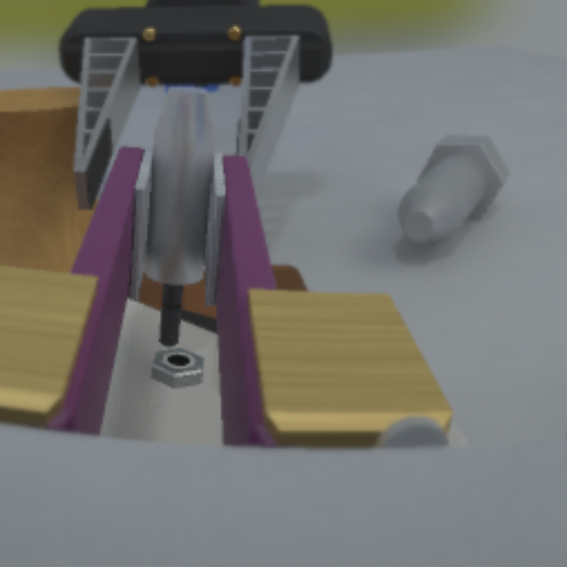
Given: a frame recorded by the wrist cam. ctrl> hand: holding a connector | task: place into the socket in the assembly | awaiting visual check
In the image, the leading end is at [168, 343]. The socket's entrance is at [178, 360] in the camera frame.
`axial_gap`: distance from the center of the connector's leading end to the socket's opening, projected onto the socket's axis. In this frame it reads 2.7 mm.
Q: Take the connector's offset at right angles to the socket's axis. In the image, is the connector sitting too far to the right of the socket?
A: No

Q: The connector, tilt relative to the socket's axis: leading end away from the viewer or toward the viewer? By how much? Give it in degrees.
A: Toward, 2.3 deg

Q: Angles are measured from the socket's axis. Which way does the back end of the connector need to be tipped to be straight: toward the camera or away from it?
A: The back end needs to be tipped toward the camera.

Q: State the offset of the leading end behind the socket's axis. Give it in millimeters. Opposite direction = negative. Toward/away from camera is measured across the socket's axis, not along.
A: 1.2

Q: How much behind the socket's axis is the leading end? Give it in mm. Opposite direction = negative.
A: 1.2
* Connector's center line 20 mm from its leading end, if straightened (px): [176, 242]
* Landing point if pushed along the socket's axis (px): [167, 356]
